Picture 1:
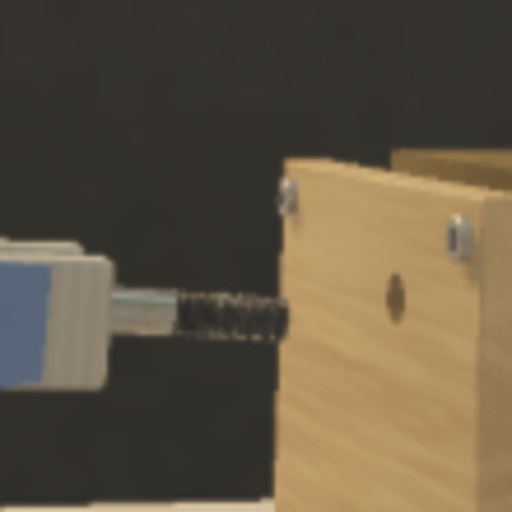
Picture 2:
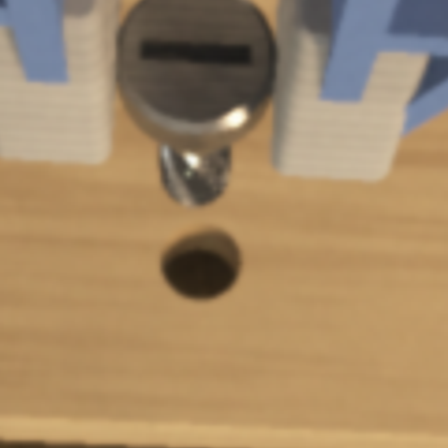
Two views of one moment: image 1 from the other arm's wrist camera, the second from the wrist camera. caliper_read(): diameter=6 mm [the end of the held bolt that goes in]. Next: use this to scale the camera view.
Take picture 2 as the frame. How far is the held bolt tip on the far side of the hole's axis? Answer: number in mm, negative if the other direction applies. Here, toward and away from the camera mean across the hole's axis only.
2.4
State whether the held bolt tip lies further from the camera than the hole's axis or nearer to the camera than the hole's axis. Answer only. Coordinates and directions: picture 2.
Further
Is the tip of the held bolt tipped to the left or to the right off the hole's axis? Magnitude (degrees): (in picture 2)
Right, 1 degree
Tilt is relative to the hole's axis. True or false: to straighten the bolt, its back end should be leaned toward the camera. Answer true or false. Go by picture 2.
false
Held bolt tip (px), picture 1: [284, 320]
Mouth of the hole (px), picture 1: [395, 299]
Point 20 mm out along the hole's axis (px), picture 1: [255, 302]
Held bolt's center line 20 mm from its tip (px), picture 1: [139, 311]
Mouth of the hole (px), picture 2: [200, 261]
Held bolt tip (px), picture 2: [195, 175]
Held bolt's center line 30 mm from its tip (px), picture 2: [196, 61]
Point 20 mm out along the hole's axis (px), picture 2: [206, 187]
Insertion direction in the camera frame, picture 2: [-0.12, 0.28, 0.95]
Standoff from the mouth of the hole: 16.2 mm
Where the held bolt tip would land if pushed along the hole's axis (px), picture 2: [191, 236]
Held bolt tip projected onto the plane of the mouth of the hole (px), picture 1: [397, 317]
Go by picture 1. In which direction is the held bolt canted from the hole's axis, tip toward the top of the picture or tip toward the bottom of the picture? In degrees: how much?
Down, 5 degrees
